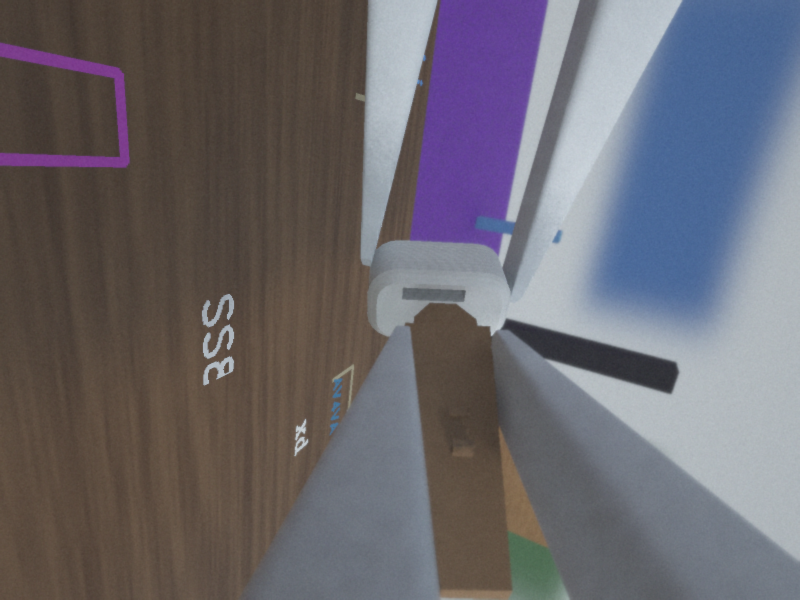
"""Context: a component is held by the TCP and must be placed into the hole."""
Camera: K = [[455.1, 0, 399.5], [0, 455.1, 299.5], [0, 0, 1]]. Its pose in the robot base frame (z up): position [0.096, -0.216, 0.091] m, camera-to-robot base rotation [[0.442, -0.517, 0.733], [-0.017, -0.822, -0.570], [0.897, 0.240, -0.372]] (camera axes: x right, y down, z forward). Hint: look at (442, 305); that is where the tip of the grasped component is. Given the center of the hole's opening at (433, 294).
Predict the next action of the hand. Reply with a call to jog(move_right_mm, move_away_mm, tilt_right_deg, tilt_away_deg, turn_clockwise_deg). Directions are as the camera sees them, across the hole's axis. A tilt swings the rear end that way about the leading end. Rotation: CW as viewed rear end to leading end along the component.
jog(-1.9, -2.2, 1, -3, 0)

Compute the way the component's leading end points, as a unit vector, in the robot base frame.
[0.89, 0.09, -0.44]

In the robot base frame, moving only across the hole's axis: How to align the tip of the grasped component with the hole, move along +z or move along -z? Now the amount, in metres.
0.0020 m -z

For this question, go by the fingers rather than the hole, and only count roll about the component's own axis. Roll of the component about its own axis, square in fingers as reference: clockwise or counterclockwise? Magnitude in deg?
0°

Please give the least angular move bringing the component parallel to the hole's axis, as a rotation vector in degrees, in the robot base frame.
[-2, 0, -3]

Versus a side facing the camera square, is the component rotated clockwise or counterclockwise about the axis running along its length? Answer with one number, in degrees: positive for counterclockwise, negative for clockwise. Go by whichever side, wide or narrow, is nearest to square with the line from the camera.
-11

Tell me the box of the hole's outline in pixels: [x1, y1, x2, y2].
[401, 287, 466, 302]

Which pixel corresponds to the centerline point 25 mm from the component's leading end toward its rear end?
(451, 383)

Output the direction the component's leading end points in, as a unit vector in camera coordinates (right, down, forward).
[0.00, -0.64, 0.77]

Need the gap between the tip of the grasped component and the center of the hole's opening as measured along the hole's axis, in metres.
0.0016

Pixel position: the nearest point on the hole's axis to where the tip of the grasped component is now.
(434, 298)
